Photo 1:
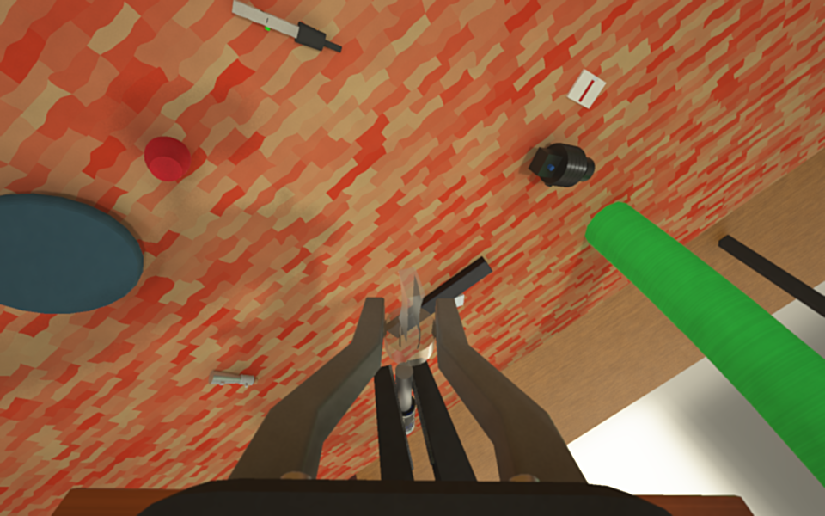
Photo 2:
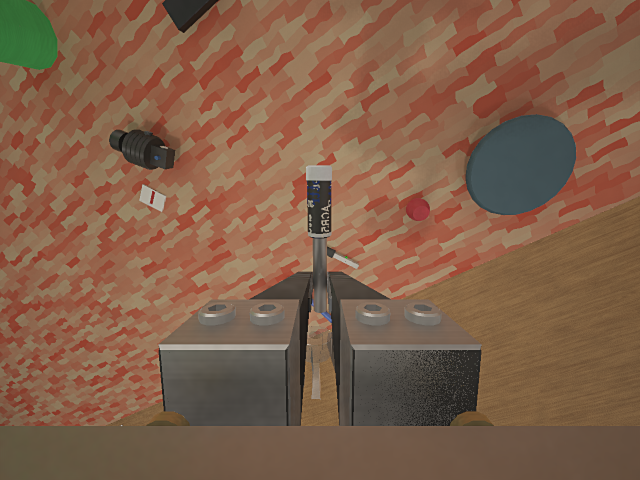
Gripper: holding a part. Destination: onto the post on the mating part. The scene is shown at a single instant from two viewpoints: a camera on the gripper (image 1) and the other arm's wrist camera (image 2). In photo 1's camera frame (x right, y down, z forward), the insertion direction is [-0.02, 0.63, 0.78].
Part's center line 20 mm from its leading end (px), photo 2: [316, 368]
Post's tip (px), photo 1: [403, 370]
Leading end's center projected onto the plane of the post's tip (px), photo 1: [408, 362]
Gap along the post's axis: 15.5 mm

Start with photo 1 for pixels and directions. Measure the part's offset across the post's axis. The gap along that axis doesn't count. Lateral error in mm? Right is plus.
1.7 mm

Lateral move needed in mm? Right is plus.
-1.7 mm
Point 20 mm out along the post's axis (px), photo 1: [404, 345]
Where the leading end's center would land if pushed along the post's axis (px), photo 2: [315, 306]
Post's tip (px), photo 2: [320, 309]
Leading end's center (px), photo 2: [315, 334]
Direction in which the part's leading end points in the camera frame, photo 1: [-0.02, 0.63, 0.78]
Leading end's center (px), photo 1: [409, 342]

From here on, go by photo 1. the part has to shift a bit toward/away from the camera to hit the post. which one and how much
toward, 3.2 mm

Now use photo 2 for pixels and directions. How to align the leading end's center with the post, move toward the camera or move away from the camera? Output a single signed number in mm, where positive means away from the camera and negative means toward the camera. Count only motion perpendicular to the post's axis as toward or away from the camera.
-2.7
